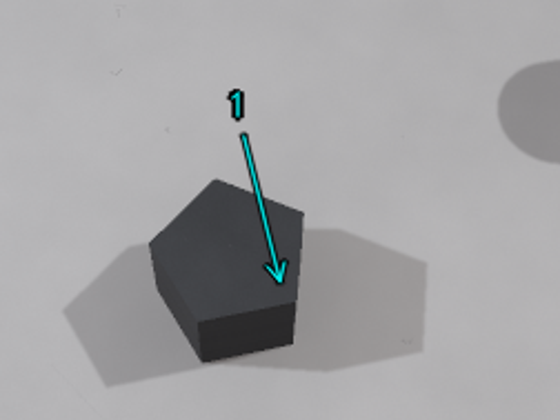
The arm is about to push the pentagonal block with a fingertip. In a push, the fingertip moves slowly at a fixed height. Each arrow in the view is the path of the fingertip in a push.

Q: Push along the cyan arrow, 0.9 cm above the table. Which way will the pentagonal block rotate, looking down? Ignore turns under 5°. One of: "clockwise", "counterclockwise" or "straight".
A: clockwise
